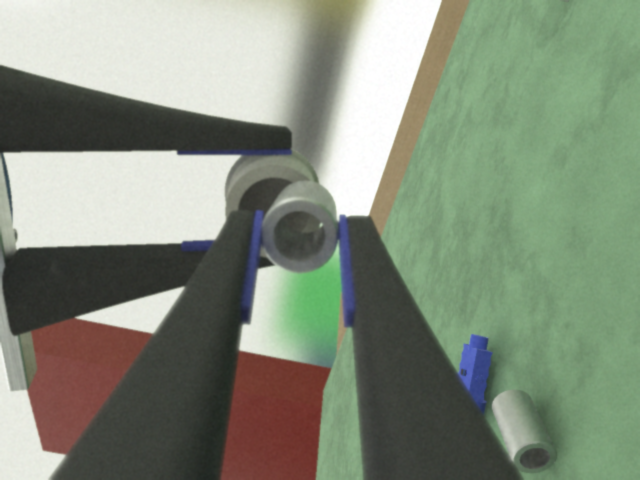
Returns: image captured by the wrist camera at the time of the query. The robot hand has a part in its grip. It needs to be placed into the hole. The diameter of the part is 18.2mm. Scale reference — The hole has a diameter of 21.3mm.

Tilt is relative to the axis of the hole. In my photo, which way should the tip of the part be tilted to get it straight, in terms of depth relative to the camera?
Toward the camera
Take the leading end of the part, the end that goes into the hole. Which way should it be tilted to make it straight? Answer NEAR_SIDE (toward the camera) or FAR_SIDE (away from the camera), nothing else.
NEAR_SIDE
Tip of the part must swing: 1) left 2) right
1
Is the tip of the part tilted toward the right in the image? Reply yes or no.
yes
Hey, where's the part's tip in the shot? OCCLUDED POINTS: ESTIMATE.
(305, 212)
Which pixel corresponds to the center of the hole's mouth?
(274, 212)
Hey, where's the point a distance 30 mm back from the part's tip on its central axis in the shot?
(299, 235)
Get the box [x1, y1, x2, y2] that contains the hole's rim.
[238, 177, 310, 246]
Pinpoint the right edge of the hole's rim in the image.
(309, 206)
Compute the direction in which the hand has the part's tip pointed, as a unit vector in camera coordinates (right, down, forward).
[0.02, -0.24, 0.97]
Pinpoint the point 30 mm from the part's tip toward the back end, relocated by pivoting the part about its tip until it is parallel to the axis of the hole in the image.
(315, 251)
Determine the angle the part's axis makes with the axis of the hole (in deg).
10 deg
